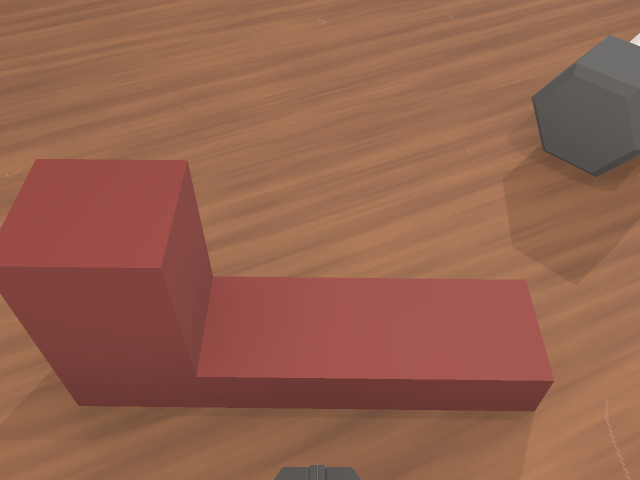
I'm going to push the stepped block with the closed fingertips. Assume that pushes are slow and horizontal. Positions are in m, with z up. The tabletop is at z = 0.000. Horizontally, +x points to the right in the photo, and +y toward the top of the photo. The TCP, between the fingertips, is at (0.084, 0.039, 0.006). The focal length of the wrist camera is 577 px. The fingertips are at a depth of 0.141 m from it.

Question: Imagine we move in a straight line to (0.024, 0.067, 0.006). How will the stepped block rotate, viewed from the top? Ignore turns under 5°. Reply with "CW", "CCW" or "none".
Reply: CW
